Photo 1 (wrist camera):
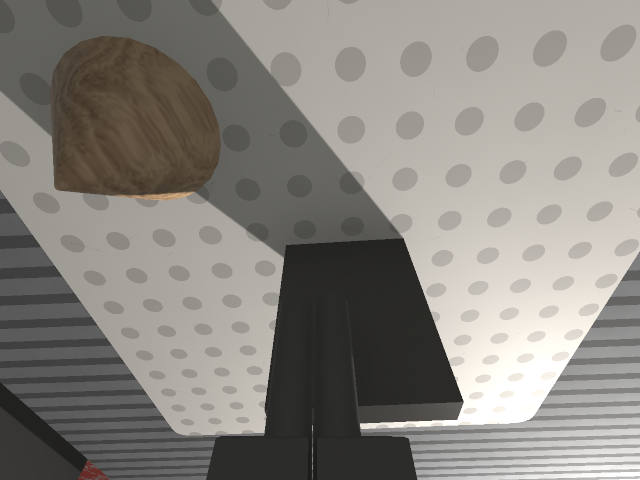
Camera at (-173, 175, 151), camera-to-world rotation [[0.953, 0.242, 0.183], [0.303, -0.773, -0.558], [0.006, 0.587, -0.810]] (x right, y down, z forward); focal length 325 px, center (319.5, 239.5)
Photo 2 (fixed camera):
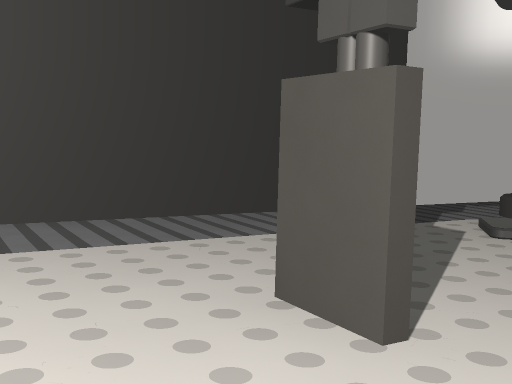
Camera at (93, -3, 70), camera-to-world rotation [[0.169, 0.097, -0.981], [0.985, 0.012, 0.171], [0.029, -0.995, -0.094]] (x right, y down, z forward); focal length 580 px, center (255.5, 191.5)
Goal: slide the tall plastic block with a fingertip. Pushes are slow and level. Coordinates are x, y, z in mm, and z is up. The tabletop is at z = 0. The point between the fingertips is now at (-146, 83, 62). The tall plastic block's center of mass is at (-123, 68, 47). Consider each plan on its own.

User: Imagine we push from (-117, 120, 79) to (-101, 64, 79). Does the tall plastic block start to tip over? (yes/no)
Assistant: yes

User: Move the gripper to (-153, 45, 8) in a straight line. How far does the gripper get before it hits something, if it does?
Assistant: About 19 mm

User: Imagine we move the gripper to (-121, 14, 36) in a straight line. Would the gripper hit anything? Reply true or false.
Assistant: true
